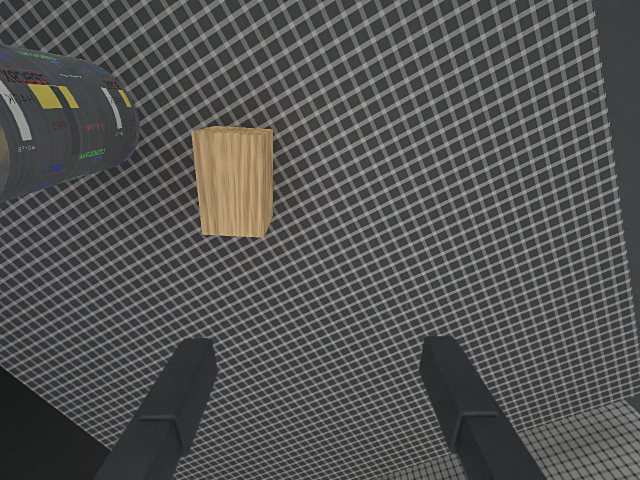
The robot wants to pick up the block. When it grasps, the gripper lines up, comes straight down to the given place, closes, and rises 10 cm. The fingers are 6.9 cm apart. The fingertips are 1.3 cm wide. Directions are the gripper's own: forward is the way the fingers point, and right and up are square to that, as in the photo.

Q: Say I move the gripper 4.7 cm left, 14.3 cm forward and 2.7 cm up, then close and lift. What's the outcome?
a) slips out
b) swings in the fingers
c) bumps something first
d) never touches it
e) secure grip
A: e

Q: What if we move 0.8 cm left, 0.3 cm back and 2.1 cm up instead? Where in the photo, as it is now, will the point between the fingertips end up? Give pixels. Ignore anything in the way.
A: (291, 309)

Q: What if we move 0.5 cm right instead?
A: (333, 354)
